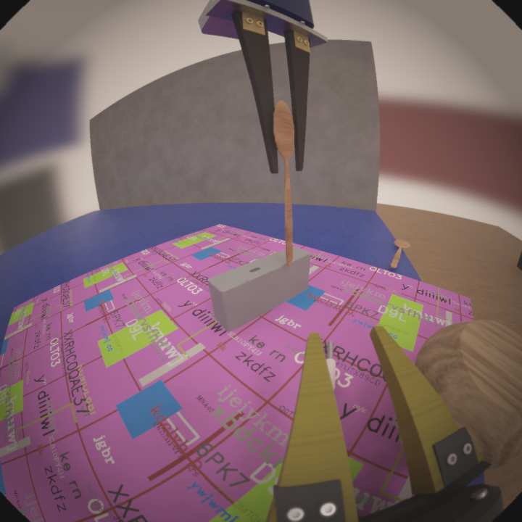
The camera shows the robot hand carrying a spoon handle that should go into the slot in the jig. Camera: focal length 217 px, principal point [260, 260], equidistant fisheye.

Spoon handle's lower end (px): [289, 264]
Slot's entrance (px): [254, 269]
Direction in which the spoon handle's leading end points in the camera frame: [0.07, 0.88, 0.46]
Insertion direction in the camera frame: [0.04, 0.90, 0.44]
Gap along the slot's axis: 0.8 mm
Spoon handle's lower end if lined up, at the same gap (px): [254, 268]
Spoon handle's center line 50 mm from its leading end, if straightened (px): [289, 202]
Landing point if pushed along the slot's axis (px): [289, 265]
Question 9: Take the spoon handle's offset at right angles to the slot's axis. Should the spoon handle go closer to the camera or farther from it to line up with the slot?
Closer
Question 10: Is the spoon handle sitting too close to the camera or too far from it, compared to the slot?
Too far
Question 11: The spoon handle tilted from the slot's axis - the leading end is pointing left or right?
Right
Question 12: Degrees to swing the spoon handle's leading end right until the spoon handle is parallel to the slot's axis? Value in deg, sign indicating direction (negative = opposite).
-2
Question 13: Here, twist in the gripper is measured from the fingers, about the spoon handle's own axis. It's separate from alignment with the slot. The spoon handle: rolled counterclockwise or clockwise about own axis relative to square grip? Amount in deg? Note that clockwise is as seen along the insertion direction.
Unclear from this view: somewhere between 6 deg counterclockwise and 51 deg counterclockwise. A closer look or another angle would help.
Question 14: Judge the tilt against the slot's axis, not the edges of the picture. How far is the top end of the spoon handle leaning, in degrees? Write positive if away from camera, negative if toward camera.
-2°
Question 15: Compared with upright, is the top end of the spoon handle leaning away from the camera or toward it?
toward
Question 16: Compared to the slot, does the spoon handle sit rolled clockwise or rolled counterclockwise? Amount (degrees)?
Can't tell exactly from this view: probably between 21 deg clockwise and 24 deg counterclockwise. I'd look again from closer, or from another side.
